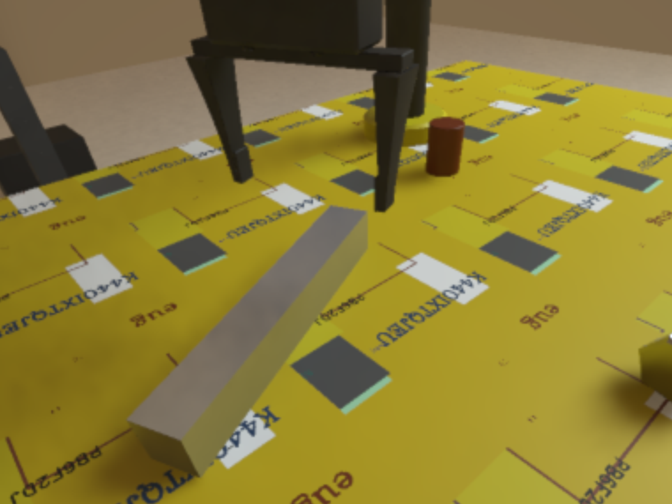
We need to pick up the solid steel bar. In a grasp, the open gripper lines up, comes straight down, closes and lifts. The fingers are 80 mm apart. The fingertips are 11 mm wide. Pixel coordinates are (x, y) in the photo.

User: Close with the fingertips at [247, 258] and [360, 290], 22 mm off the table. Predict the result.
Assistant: It swings in the fingers, since they grip too far from its center of mass.
